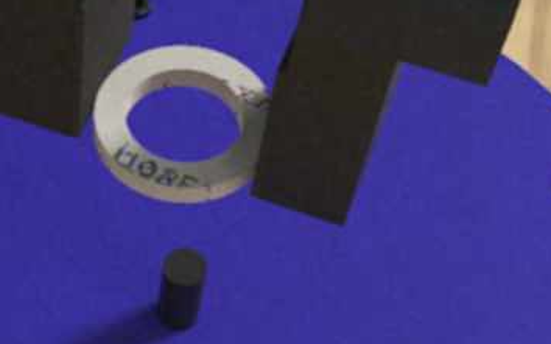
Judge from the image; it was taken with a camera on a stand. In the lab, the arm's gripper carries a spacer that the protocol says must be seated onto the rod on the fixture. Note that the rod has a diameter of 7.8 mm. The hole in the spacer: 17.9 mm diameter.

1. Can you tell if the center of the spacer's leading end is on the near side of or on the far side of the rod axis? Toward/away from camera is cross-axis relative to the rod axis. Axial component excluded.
Far side
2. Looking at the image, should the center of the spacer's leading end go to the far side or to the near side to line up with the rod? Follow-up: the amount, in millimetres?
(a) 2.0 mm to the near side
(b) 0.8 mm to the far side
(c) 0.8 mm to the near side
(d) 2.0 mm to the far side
c
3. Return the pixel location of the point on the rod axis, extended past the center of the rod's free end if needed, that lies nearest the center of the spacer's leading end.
[206, 138]
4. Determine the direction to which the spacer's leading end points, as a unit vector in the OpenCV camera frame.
[0.04, 0.50, 0.86]
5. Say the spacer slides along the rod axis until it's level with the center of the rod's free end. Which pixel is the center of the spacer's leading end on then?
[164, 259]
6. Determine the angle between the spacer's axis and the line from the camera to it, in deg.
38.2
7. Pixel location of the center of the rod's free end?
[185, 266]
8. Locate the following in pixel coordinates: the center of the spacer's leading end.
[181, 131]
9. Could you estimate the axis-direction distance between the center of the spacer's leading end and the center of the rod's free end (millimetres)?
36.2
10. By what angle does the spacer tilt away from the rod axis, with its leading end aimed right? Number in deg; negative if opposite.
0.1
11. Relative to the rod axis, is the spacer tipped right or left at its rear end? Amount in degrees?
0.1 deg left
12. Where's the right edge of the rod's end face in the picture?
[207, 269]
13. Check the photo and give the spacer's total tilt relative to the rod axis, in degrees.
0.1
